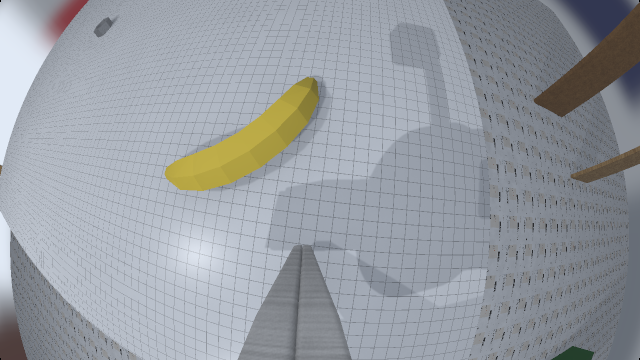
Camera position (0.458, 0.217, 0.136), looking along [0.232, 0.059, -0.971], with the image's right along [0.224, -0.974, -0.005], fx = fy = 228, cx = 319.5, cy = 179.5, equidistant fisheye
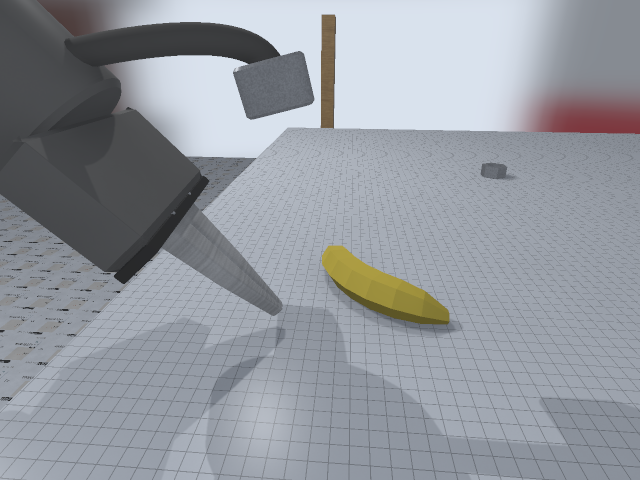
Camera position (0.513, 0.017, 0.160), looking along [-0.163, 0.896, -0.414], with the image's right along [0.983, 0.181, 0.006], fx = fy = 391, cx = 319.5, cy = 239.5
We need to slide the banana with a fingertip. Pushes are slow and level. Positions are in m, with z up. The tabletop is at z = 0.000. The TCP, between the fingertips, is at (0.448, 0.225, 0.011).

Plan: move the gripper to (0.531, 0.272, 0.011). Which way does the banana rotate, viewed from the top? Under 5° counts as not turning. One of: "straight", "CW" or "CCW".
CCW

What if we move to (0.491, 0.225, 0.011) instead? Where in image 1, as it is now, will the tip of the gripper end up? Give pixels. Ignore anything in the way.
(320, 175)

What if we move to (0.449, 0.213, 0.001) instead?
(323, 251)

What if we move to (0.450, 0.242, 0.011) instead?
(274, 238)
